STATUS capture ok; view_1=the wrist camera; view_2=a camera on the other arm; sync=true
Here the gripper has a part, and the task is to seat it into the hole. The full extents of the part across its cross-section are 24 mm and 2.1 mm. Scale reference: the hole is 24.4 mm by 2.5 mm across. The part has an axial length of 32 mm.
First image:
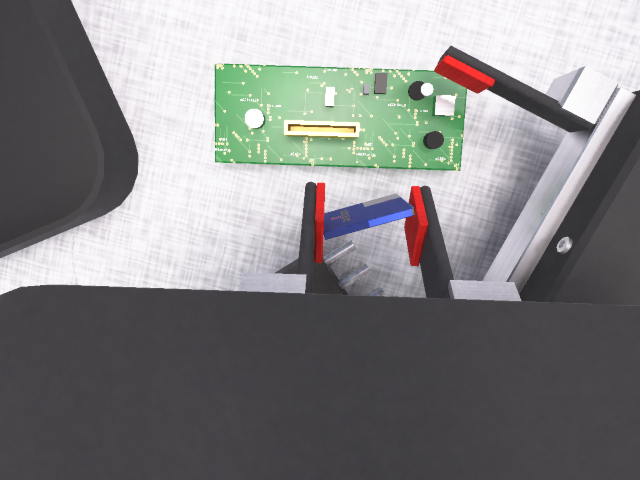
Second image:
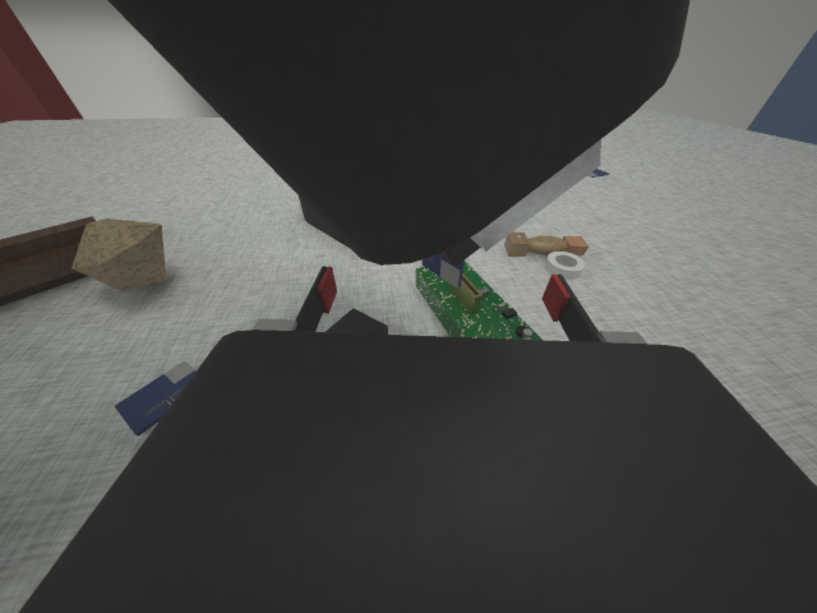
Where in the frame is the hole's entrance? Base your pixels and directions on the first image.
[321, 128]
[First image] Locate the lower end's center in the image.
[360, 206]
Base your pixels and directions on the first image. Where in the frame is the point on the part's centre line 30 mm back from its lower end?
[368, 222]
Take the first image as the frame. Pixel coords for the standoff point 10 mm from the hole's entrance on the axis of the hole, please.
[321, 126]
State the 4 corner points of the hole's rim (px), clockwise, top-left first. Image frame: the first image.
[287, 123], [356, 126], [355, 133], [287, 130]
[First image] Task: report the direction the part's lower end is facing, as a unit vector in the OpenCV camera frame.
[0.01, -0.21, 0.98]
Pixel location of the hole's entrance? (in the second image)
[466, 282]
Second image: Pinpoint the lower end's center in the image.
[440, 275]
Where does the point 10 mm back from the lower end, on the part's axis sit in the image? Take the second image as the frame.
[441, 257]
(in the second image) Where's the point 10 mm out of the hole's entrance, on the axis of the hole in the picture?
[468, 267]
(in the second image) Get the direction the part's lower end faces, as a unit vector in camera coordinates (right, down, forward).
[0.03, 0.72, 0.69]
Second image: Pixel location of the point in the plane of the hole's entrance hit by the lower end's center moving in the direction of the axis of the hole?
[437, 308]
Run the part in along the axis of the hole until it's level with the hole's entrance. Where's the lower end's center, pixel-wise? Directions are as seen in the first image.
[356, 200]
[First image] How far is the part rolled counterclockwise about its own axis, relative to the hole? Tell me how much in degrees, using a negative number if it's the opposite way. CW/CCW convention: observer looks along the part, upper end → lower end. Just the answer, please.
18
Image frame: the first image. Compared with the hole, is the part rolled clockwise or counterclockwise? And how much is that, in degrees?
Counterclockwise, 18°
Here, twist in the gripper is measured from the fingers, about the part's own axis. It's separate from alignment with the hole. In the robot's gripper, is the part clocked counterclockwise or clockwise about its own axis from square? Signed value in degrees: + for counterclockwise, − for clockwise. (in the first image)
18
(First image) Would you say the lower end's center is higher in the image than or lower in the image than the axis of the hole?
Lower
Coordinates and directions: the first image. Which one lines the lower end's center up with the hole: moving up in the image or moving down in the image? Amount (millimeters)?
Up, 25.8 mm
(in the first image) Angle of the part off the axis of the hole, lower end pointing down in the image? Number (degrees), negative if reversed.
-2
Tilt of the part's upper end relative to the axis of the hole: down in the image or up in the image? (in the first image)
Down
